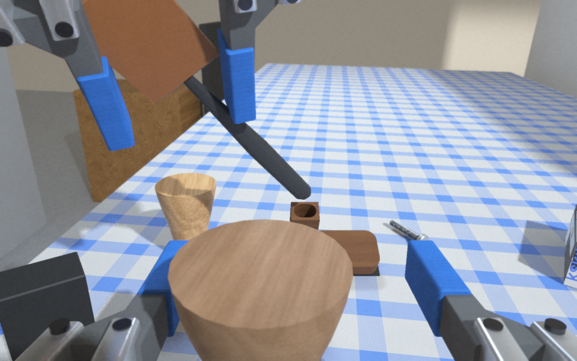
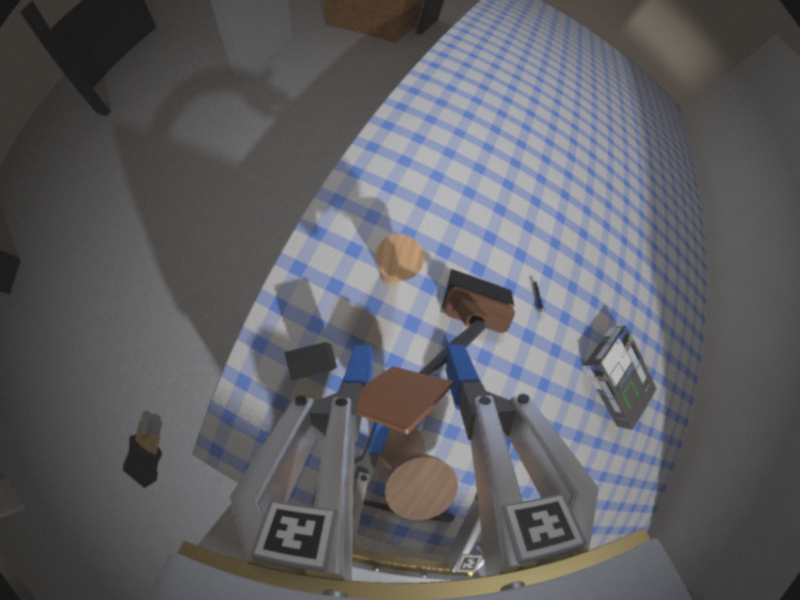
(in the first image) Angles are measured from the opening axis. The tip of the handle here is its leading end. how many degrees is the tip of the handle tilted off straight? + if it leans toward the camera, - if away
-11.4°
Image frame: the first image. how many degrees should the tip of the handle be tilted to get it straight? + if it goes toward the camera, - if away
+11.4°
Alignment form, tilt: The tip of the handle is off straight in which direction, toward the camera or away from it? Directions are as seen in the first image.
The tip is off straight by 11.4° away from the camera.
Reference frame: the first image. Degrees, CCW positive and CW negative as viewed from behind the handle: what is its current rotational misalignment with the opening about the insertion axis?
18.3°
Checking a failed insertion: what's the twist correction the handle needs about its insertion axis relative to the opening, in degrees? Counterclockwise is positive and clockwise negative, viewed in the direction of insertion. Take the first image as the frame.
-18.3°
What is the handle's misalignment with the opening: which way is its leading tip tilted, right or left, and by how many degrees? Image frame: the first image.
Right, 29.7 degrees
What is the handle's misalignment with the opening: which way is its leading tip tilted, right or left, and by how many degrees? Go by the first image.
Right, 29.7 degrees
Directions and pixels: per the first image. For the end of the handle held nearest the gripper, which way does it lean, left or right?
left
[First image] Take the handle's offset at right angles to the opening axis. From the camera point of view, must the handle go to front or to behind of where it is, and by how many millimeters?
To front, 1.9 mm
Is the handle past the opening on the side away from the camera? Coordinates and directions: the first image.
Yes
